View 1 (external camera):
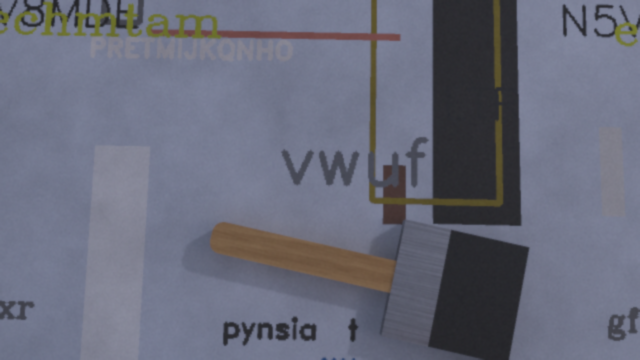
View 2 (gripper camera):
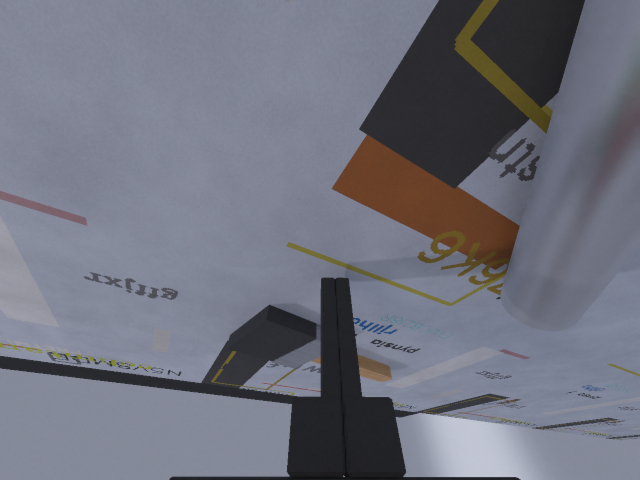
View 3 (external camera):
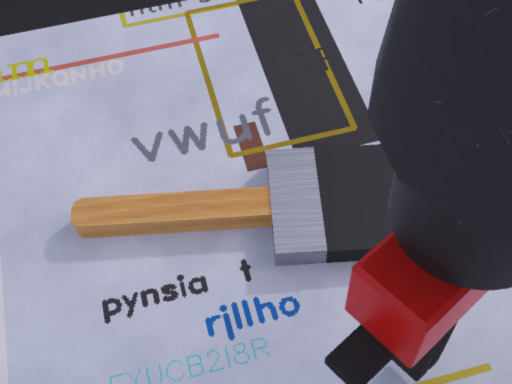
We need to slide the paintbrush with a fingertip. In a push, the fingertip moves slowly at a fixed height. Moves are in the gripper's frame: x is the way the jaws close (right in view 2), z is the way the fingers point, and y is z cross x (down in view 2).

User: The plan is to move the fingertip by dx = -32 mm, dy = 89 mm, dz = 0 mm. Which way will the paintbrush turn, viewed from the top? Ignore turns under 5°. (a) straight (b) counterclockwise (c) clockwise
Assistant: b

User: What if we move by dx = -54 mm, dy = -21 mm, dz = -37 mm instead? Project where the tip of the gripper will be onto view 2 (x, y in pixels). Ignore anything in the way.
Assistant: [210, 330]

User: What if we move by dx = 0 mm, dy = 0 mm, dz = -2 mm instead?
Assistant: [334, 288]
